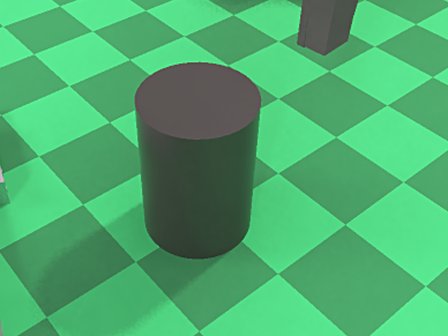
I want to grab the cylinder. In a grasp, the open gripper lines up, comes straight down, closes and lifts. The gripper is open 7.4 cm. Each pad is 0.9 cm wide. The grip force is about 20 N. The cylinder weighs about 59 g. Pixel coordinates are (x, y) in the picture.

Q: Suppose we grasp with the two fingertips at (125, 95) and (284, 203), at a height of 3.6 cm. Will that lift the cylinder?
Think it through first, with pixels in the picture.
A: Way in: clear.
The fingers overlap it by 1.9 cm from their tips.
Width at the pads: 3.8 cm
Once gripped, the pads press on it head-on.
Weight: about 59 g
Center of mass: (197, 162), 0.1 cm horizontally from the middle of where it's gripped
The pads can hold that.
Answer: Yes.
